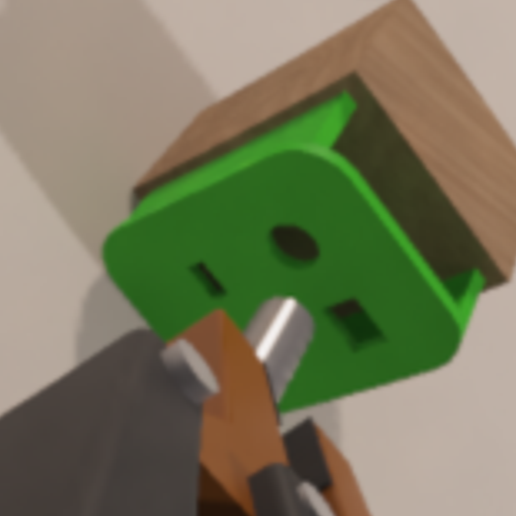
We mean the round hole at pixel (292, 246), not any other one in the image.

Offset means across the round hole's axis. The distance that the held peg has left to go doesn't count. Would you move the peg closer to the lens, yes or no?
No
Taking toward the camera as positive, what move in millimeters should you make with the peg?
-9 mm
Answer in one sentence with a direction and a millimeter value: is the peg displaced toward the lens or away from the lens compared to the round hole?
It is displaced 9 mm toward the lens.
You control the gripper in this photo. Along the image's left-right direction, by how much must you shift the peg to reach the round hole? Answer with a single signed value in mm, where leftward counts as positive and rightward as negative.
+5 mm
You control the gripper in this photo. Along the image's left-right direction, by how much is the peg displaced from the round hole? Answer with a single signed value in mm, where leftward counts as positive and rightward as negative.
-5 mm
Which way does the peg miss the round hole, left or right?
right
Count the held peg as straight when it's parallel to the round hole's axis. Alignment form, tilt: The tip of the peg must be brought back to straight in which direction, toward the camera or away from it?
The tip must be brought back 7.4° toward the camera.
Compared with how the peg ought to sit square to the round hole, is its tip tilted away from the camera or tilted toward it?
Away from the camera
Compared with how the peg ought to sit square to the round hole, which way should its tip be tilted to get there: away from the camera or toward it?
Toward it
